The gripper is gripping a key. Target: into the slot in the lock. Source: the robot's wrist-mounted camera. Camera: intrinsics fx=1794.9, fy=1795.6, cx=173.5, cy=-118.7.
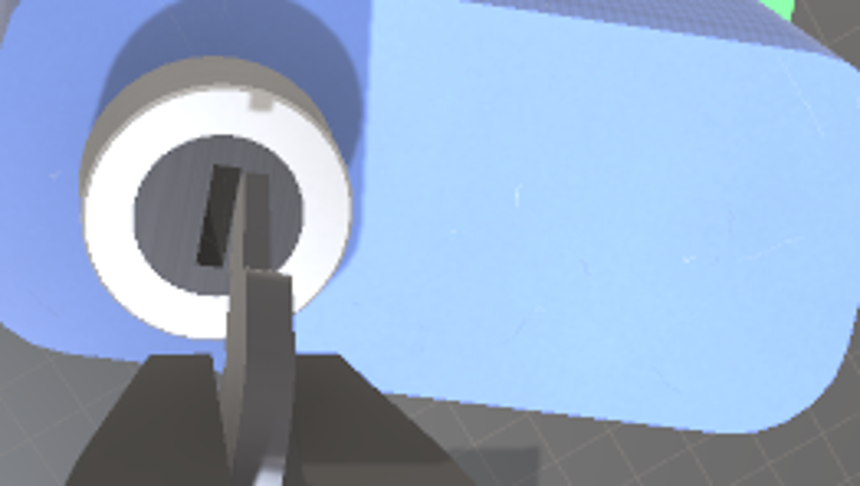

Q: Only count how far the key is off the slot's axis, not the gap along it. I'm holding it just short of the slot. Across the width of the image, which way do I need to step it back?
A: To the left.

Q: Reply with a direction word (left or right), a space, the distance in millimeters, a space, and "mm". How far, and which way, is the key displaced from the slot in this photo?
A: right 2.6 mm

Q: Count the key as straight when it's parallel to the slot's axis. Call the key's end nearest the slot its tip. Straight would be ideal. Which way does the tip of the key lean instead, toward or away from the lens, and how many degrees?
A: Toward the lens, 3°

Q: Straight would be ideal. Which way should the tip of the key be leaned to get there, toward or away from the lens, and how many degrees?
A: Away from the lens, 3°

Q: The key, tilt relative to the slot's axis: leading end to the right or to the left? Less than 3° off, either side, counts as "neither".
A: right

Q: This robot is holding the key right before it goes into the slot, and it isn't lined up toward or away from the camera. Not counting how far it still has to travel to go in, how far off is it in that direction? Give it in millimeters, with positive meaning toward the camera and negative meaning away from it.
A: +3.7 mm

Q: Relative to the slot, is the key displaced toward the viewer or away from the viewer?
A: Toward the viewer

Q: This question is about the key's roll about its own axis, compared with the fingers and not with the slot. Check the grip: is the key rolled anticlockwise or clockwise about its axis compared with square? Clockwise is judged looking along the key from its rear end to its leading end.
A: clockwise
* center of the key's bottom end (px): [247, 205]
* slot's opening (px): [218, 216]
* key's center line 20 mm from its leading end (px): [247, 336]
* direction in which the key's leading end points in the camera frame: [0.04, -0.29, 0.96]
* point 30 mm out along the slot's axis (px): [260, 386]
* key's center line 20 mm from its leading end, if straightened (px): [280, 316]
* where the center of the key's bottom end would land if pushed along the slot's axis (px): [237, 169]
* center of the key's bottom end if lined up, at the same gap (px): [227, 255]
